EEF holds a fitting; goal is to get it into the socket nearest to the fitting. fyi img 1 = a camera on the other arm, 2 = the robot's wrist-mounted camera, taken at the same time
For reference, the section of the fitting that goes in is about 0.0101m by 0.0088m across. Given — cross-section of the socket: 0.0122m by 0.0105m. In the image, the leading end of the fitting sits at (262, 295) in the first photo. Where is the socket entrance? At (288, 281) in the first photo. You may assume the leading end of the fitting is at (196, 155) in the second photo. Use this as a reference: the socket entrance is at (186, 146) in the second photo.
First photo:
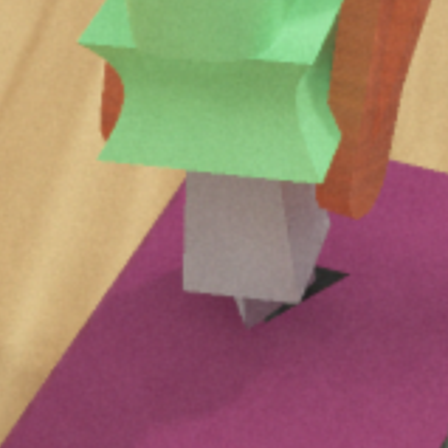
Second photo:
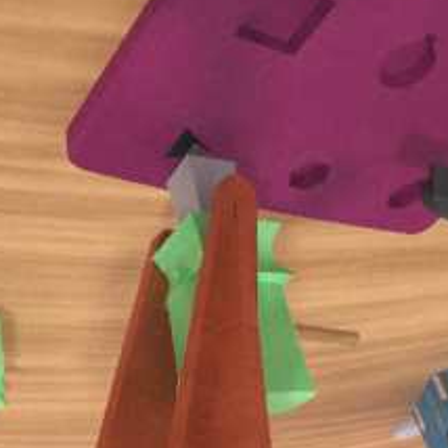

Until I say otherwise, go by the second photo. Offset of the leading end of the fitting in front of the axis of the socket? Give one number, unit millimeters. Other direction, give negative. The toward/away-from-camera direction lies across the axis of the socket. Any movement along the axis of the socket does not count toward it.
-3.5
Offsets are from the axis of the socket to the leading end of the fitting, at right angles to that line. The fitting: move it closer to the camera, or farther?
Closer
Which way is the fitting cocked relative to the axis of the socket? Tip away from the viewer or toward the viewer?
Toward
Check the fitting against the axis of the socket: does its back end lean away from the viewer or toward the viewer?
Away
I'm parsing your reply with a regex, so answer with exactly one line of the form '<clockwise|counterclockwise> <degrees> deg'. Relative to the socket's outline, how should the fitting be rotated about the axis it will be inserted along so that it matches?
clockwise 5 deg
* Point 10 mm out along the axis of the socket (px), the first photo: (290, 210)
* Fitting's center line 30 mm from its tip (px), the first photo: (238, 61)
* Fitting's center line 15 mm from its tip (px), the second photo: (206, 206)
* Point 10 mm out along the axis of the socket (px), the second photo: (195, 177)
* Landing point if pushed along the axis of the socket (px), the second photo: (196, 153)
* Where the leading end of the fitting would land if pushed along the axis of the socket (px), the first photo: (262, 299)
